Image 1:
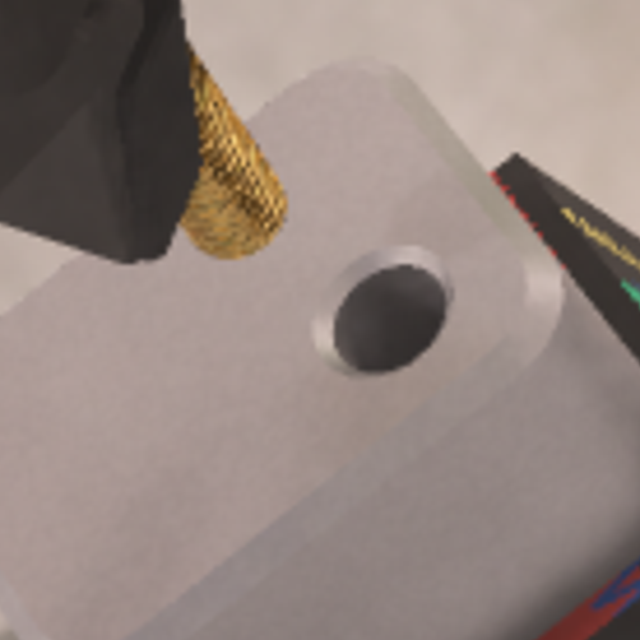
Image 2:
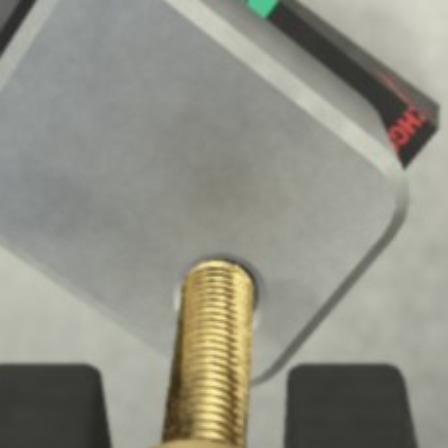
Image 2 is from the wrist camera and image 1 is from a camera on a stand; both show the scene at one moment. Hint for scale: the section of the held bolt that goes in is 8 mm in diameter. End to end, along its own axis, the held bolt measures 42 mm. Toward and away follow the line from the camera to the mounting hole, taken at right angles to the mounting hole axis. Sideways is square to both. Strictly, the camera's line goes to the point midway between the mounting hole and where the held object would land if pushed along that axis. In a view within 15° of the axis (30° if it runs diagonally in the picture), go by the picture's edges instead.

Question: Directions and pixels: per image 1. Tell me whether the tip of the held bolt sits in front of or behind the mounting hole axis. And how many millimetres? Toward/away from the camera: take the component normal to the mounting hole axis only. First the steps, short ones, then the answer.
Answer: Image 1: tip at (238, 214), mounting hole at (383, 311)
Image 2: tip at (218, 290), mounting hole at (221, 298)
Let g be the gap along the axis, d the offset away from image 1's camera, and s the offset to the right in image 1
s ≈ -3.5 mm
In image 1 it looks 12.2 mm out along the axis: 0.66 g + 0.75 d = 12.2
In image 2 it looks -0.8 mm out along the axis: 0.37 g - 0.78 d + 0.5 s = -0.8
Solving: g = 12.9 mm, d = 4.9 mm
So: behind, 4.9 mm
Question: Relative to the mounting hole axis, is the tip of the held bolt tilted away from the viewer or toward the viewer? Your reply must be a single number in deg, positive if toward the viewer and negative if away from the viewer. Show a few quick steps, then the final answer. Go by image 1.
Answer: If it were straight, the held bolt would be seen about 43° from end-on
It's seen about 34° from end-on
Its rear end leans 43 - 34 = 9° toward the viewer, so its tip points away from the viewer
So: -9
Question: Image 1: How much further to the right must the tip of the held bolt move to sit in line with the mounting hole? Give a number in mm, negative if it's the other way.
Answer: 3.5
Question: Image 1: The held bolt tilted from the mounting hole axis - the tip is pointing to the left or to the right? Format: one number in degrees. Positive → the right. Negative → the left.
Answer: -4
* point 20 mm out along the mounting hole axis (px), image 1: (264, 169)
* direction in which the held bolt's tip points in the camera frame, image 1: [0.33, 0.49, 0.81]
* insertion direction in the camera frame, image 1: [0.45, 0.54, 0.71]
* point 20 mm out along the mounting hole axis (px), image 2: (218, 368)
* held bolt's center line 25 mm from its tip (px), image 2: (205, 429)
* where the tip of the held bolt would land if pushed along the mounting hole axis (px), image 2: (219, 250)
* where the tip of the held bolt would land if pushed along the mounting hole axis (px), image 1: (314, 304)
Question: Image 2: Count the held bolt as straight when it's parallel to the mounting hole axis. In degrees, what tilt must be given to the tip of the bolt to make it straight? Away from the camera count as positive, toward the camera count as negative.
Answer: +9°
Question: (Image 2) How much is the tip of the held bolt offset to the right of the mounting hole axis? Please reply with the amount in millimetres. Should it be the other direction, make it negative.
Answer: -0.4
